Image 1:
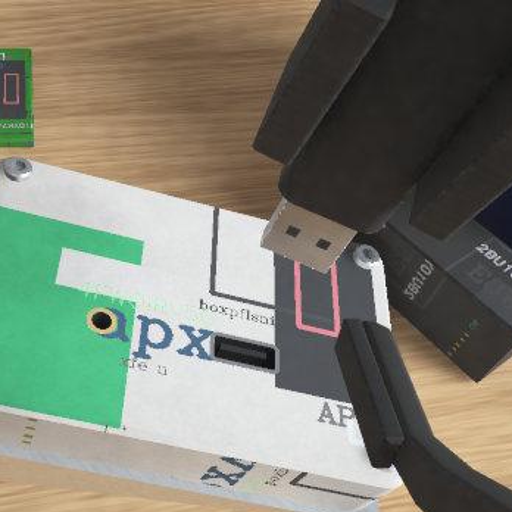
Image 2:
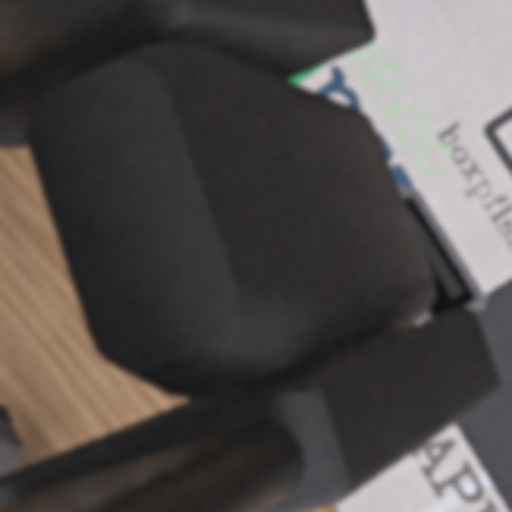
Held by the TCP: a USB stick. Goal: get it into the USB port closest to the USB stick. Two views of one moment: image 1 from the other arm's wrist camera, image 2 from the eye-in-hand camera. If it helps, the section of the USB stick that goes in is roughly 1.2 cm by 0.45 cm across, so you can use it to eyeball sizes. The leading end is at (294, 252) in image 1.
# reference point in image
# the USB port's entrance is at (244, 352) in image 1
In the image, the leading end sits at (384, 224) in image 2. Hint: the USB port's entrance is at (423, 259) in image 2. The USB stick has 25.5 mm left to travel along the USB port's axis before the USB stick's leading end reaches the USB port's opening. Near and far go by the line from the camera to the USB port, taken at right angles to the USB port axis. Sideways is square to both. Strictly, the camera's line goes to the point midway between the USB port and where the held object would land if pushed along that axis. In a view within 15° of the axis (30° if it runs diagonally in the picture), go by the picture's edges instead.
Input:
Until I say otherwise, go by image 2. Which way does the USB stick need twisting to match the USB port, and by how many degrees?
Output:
Counterclockwise, 12°
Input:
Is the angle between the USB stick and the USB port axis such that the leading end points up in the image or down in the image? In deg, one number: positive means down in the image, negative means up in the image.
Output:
1
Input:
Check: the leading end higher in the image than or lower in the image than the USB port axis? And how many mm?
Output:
4 mm higher
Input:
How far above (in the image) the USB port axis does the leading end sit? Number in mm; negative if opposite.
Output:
4
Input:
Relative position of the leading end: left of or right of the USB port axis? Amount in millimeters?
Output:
3 mm right
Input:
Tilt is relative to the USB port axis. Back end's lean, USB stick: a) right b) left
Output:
a
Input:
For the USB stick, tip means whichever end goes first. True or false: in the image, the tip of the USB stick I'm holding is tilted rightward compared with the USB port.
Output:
False
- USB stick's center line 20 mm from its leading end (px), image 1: (356, 160)
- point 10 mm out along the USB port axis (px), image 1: (265, 325)
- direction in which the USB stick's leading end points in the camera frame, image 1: [-0.25, 0.54, 0.80]
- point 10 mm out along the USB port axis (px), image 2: (398, 262)
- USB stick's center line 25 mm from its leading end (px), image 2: (300, 221)
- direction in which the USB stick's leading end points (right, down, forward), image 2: [0.26, 0.10, 0.96]
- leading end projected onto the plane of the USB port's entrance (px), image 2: (452, 223)
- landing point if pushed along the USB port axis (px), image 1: (238, 332)
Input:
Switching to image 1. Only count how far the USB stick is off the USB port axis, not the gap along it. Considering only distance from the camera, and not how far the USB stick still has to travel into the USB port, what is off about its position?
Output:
It is too far from the camera
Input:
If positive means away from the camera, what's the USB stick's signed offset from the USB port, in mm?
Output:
+3 mm
